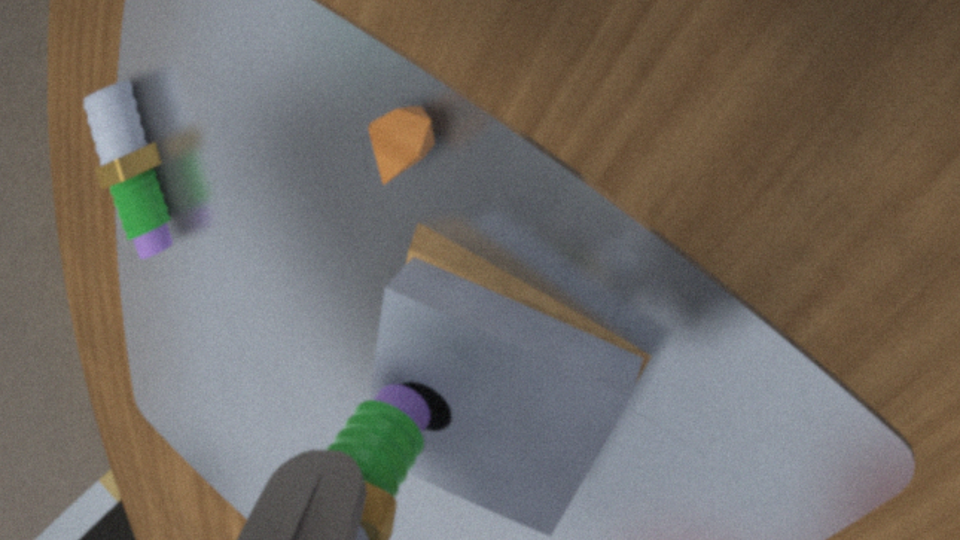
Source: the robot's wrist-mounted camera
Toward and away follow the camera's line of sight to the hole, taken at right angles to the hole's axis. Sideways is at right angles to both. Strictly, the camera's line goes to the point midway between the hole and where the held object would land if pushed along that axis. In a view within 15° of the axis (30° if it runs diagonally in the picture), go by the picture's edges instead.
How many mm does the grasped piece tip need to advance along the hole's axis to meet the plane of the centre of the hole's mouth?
2.4 mm

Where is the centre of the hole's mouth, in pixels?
[422, 407]

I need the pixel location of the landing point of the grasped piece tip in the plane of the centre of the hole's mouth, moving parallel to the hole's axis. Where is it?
[408, 400]

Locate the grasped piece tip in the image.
[404, 405]

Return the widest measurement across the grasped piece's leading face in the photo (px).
55 px

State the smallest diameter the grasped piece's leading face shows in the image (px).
34 px

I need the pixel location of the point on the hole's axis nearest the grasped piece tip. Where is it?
[418, 412]

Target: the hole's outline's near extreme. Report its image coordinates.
[433, 390]
